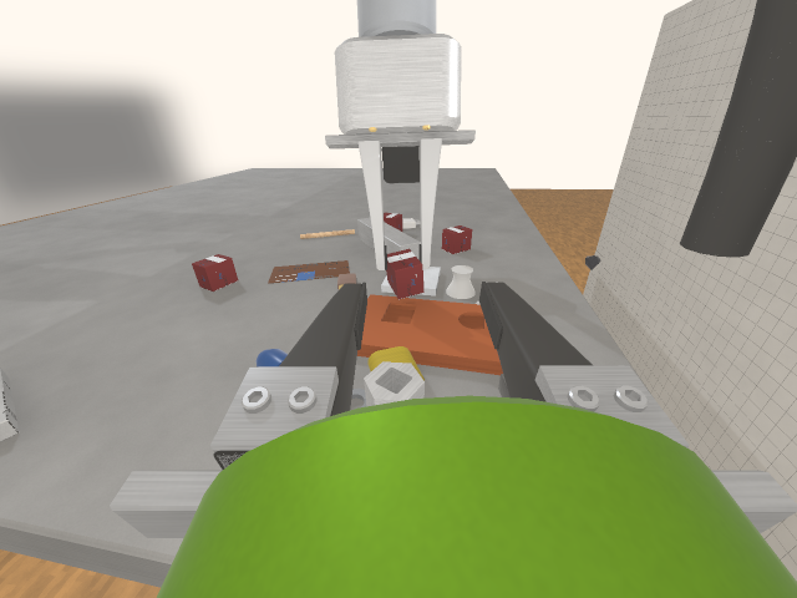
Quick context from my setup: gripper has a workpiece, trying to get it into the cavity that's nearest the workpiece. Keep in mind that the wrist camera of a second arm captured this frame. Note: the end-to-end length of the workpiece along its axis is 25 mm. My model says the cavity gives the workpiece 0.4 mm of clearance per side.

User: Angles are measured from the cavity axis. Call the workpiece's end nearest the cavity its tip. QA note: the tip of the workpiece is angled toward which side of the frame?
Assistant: Right

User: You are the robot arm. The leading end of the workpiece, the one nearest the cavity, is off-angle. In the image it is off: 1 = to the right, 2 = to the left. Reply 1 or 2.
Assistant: 1

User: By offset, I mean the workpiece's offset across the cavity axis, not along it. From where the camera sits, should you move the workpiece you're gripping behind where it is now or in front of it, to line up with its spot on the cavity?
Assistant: In front

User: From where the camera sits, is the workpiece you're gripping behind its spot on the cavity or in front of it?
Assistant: Behind

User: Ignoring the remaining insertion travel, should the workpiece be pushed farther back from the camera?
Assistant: No.

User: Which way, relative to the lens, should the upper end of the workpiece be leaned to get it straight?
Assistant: Away from the lens

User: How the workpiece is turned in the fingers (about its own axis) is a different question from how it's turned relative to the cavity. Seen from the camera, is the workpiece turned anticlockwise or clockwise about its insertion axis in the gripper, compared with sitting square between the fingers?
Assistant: Anticlockwise

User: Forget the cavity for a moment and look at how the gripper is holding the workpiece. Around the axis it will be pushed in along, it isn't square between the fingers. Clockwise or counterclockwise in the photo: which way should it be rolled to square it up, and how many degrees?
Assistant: clockwise, 19 degrees

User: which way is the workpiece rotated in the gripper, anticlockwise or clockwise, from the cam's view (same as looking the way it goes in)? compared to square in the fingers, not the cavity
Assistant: anticlockwise

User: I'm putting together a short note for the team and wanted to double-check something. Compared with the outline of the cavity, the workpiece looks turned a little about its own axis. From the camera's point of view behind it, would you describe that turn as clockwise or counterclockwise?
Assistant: Counterclockwise

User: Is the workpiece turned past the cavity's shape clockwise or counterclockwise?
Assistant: counterclockwise

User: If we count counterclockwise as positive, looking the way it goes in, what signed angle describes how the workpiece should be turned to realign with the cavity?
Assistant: -31°

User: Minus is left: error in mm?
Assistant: 4.9 mm

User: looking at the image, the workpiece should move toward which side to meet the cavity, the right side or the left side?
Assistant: the left side
